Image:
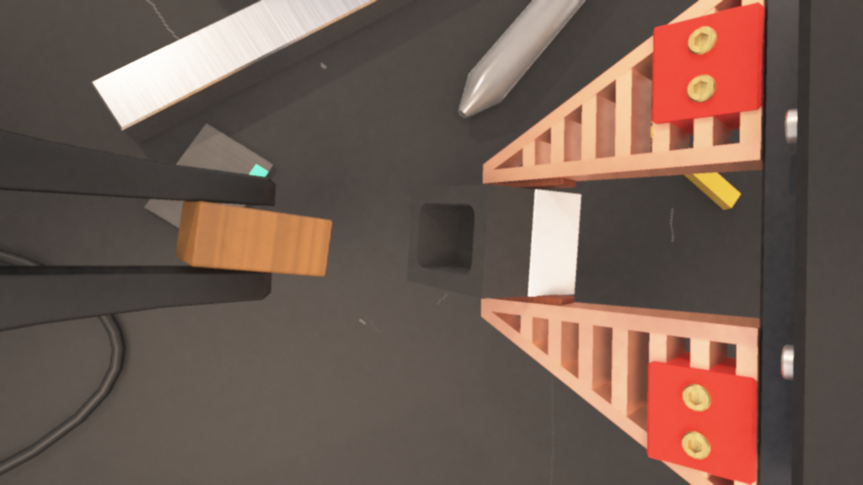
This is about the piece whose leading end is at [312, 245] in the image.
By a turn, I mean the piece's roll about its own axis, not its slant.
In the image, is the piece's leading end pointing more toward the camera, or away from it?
away

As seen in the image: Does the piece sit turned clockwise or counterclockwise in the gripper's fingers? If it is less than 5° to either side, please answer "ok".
ok
